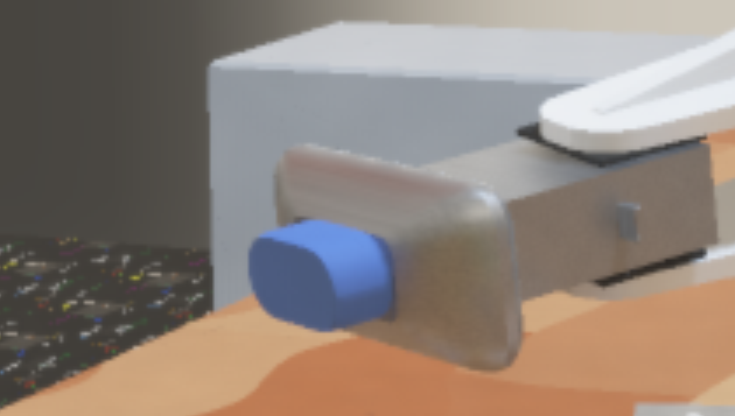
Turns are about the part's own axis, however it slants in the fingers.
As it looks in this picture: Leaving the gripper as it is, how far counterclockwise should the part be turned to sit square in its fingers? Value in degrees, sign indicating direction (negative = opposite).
-7.3
